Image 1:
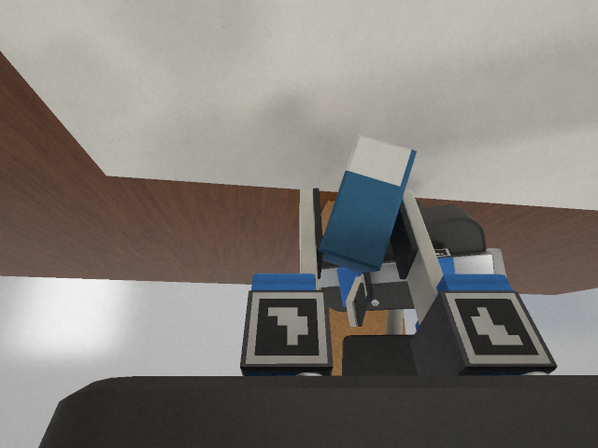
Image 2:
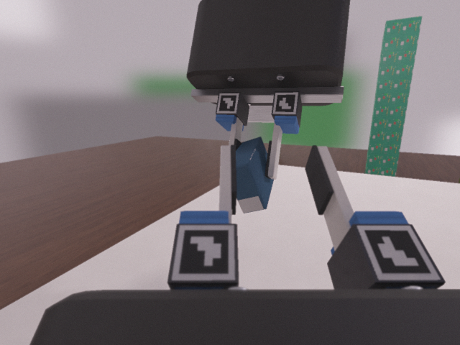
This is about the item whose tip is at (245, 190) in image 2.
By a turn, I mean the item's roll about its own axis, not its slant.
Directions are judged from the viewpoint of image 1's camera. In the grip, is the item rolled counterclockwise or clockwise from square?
clockwise
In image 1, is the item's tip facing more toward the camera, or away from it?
away
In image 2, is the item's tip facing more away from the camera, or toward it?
toward
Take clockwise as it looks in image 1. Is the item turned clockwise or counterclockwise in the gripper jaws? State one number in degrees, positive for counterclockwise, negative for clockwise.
-19
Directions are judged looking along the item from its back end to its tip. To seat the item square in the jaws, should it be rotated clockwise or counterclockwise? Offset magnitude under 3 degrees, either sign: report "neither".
counterclockwise
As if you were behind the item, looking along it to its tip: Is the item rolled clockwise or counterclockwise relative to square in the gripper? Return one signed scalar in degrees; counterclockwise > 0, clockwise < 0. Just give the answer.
-19
